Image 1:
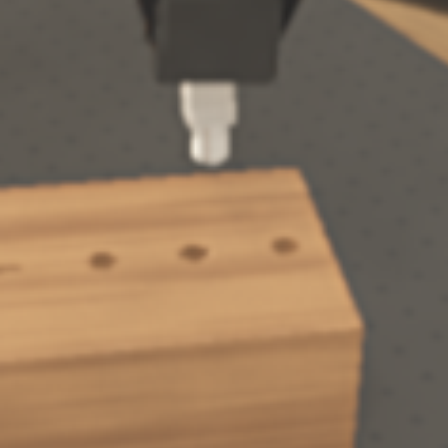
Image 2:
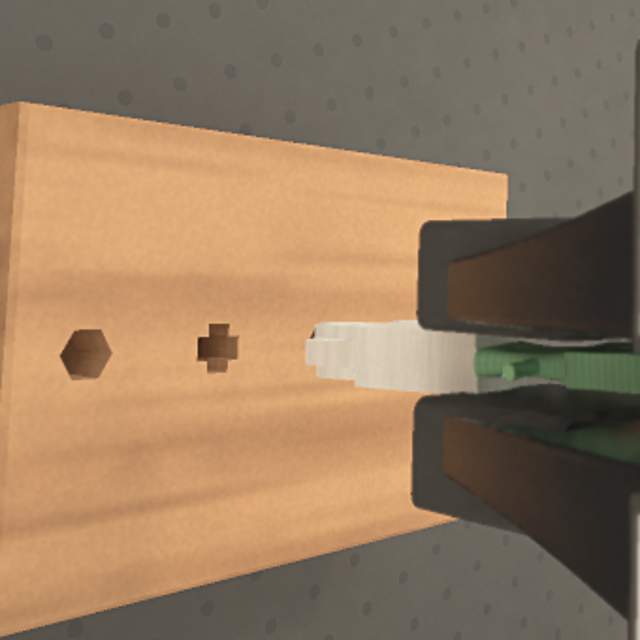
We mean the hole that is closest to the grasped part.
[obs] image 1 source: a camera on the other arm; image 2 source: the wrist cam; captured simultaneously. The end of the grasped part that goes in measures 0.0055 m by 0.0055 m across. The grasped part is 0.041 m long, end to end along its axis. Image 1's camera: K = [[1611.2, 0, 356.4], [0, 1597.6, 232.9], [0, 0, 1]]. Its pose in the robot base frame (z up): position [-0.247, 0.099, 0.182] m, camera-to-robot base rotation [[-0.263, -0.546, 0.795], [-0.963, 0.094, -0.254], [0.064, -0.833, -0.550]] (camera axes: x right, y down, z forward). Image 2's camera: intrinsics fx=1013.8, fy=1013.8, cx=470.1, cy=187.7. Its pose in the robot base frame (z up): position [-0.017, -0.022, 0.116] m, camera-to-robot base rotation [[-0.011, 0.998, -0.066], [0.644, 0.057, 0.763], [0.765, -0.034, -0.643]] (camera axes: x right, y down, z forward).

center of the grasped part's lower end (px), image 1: (211, 155)
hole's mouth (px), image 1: (194, 253)
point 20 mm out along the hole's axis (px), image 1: (195, 160)
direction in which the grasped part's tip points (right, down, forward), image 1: [-0.02, 0.81, 0.58]
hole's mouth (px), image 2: (218, 348)
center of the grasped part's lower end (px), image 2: (324, 349)
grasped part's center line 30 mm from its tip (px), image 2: (571, 362)
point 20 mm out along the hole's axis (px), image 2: (331, 361)
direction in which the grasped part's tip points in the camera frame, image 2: [-0.80, 0.05, 0.60]
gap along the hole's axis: 21.7 mm
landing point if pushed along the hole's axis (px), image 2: (200, 336)
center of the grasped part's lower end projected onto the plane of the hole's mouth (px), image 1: (209, 256)
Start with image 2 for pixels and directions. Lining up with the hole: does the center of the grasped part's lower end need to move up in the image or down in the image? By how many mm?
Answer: down, 1.2 mm
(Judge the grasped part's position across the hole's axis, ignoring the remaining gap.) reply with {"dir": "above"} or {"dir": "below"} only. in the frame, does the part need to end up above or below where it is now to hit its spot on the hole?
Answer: {"dir": "below"}
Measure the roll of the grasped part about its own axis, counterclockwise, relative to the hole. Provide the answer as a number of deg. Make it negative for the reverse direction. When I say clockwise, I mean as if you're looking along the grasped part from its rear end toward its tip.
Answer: 4
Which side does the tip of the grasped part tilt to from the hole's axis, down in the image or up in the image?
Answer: down
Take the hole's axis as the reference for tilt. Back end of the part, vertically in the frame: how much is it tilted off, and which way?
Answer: 2°, up
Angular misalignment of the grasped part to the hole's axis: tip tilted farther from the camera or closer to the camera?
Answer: closer
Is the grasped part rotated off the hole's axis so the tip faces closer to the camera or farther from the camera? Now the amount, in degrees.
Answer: closer, 3 degrees
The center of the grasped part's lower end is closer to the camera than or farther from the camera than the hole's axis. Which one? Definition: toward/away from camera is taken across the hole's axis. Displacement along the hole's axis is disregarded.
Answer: closer
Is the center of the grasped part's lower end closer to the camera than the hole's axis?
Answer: yes
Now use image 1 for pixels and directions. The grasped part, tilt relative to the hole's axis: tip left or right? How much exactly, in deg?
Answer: right, 3 degrees
